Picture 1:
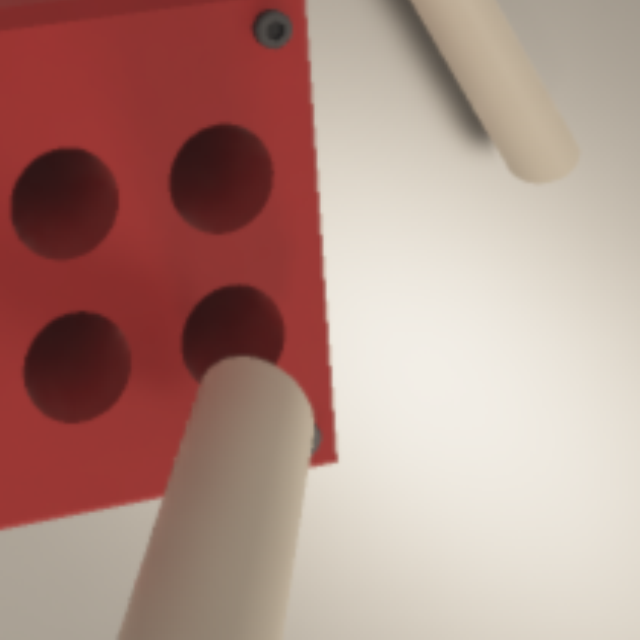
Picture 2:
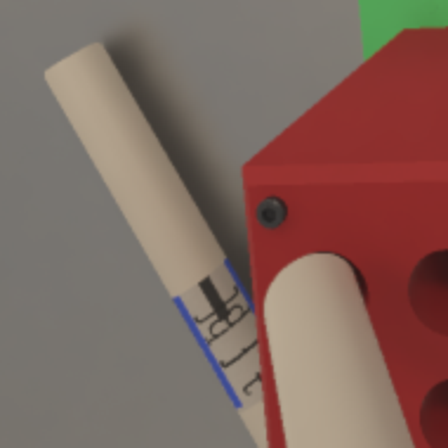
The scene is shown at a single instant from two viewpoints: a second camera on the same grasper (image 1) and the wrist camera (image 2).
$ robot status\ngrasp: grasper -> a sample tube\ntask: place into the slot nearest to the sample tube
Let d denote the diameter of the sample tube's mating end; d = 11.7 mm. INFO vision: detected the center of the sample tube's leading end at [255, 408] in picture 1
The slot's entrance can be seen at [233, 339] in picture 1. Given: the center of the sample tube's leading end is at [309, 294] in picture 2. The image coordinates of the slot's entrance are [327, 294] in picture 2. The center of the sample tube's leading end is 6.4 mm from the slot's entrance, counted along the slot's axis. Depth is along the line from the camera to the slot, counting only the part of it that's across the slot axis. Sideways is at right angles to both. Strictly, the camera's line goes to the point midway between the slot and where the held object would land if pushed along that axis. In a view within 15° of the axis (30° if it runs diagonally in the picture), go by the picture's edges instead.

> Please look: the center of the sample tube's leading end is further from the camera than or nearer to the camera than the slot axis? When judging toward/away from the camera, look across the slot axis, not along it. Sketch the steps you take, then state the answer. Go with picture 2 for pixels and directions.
Picture 2: tip at [309, 294], slot at [327, 294]
Picture 1: tip at [255, 408], slot at [233, 339]
Let g be the gap along the axis, d the offset away from picture 2's camera, and s the offset to the right in picture 2
s ≈ -1.9 mm
In picture 2 it looks 1.3 mm out along the axis: 0.63 g + 0.77 d + 0.01 s = 1.3
In picture 1 it looks -3.2 mm across the axis (right is positive): 0.99 d - 0.17 s = -3.2
Solving: g = 6.4 mm, d = -3.6 mm
=> Nearer

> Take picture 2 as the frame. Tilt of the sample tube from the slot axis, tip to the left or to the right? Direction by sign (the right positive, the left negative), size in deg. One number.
-26

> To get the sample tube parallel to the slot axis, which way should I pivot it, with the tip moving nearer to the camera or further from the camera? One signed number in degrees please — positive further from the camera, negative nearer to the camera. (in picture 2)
-23
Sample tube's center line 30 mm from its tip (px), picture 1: [210, 597]
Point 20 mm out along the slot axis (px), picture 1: [333, 447]
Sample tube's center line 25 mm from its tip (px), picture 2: [341, 414]
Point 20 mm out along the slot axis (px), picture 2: [250, 394]
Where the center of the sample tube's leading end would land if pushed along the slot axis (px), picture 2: [331, 266]
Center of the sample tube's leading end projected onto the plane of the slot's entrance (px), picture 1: [227, 375]
